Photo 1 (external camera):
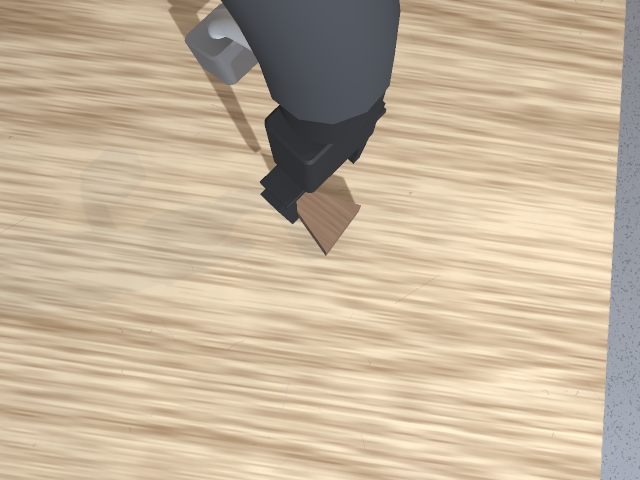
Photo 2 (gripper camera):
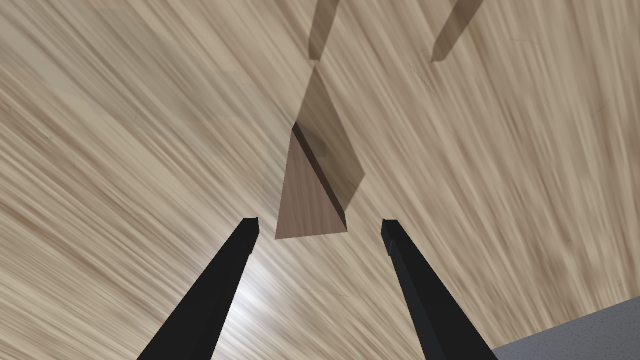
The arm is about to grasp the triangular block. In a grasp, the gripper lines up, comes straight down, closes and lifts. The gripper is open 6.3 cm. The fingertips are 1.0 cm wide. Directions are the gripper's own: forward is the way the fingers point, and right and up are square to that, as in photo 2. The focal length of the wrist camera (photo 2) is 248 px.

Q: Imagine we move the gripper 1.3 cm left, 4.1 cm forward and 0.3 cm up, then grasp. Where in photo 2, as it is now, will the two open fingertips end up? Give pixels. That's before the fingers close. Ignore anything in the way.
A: (253, 184) and (348, 185)

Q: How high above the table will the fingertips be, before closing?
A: 1.9 cm

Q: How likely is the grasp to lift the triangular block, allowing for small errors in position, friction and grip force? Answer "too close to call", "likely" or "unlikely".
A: likely
